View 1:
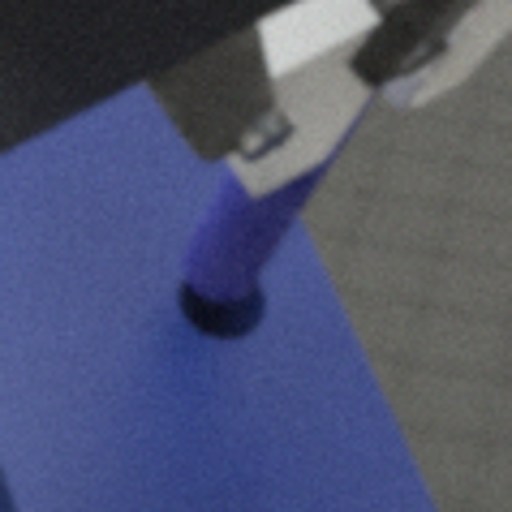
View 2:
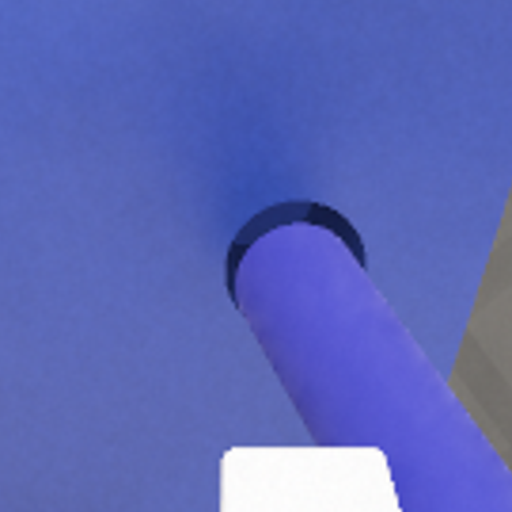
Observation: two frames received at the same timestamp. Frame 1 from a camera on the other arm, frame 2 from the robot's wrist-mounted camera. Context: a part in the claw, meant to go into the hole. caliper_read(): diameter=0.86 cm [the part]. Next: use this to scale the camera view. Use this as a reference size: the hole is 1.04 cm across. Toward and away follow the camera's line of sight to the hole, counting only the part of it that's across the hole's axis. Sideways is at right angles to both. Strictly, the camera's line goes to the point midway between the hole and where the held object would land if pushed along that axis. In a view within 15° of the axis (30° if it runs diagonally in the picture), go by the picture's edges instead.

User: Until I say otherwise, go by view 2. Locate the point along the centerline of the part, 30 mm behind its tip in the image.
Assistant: [428, 489]
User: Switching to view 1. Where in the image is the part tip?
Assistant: [218, 267]
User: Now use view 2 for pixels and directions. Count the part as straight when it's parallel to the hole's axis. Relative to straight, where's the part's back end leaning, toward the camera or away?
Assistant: It's leaning away from the camera.
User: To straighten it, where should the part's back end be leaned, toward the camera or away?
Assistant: It should be leaned toward the camera.
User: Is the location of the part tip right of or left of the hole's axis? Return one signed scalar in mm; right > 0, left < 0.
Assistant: -0.4
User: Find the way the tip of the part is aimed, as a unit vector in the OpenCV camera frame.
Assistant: [-0.12, -0.27, 0.95]
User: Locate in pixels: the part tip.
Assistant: [295, 282]
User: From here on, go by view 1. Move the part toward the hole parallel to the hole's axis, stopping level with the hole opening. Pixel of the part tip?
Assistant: [206, 295]
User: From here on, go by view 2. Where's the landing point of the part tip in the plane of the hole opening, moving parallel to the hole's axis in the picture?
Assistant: [279, 249]
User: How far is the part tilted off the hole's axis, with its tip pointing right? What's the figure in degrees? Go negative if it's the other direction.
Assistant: -3
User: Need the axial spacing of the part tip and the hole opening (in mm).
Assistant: 6.6 mm
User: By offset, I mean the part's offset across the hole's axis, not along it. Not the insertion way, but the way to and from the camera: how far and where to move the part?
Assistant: 1.9 mm farther from the camera
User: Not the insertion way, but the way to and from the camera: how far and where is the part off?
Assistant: 1.9 mm too close to the camera
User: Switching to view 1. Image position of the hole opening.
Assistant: [222, 300]
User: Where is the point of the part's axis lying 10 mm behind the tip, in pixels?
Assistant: [246, 221]
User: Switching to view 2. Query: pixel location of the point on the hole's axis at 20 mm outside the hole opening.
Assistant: [351, 378]
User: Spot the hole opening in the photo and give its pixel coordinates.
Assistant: [295, 268]
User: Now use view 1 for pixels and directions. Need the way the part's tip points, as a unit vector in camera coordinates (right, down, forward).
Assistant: [-0.27, 0.47, 0.84]
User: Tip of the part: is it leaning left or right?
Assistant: Left.
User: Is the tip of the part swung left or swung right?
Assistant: It's swung left.
